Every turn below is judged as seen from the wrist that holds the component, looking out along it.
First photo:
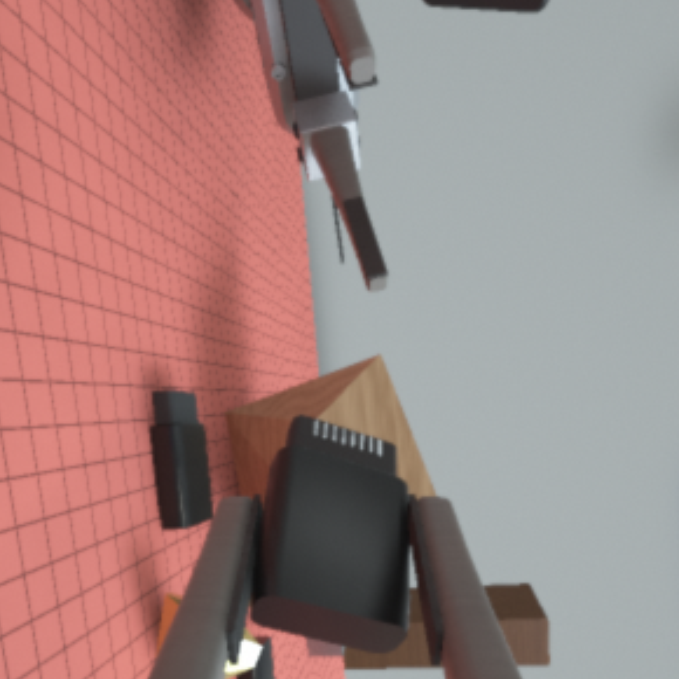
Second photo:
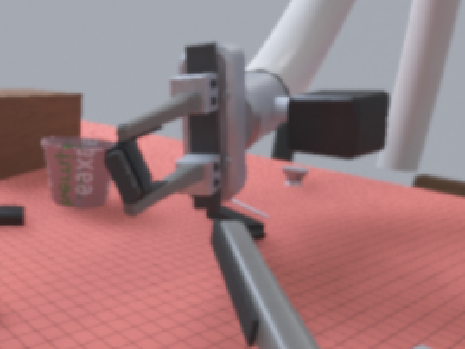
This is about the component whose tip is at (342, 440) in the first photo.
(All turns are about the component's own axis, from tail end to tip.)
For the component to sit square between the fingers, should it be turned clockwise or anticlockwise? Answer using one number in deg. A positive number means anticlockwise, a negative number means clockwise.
+20.6

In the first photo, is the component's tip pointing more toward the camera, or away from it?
away
